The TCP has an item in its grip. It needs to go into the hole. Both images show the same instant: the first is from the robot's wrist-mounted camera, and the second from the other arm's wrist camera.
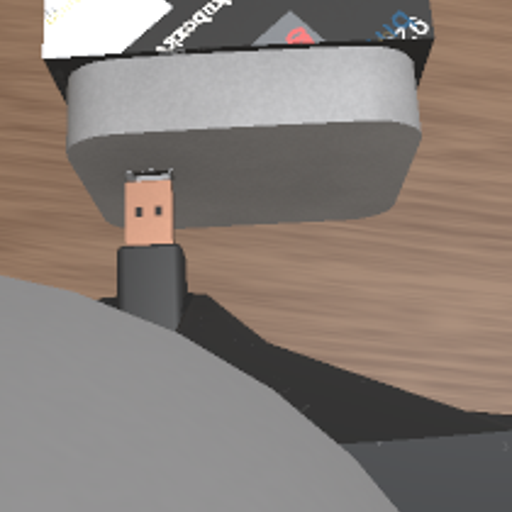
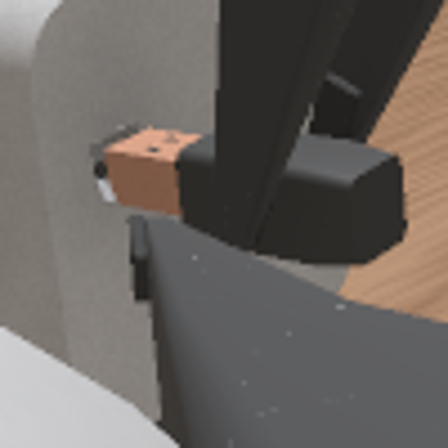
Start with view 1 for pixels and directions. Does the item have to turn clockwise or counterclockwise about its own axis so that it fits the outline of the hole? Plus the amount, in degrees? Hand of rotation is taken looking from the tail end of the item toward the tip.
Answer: 0.0 deg

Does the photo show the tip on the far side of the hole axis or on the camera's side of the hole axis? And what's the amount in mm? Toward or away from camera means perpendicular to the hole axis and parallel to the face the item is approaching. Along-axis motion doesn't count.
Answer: 0.2 mm to the far side

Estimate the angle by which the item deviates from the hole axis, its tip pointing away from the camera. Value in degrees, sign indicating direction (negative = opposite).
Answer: -0.1
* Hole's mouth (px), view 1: (150, 177)
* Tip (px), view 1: (150, 186)
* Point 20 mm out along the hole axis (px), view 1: (152, 287)
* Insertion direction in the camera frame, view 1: [-0.05, -0.96, 0.28]
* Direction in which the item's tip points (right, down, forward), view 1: [-0.05, -0.96, 0.27]
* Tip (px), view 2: (128, 167)
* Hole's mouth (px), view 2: (118, 164)
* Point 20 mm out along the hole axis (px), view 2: (252, 187)
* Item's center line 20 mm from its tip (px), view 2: (264, 190)
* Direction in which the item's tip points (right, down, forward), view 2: [-0.75, -0.10, 0.65]
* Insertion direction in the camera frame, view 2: [-0.75, -0.10, 0.65]
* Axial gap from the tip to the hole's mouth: 1.6 mm
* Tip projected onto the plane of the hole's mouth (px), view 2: (118, 165)
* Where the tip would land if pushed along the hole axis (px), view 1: (150, 178)
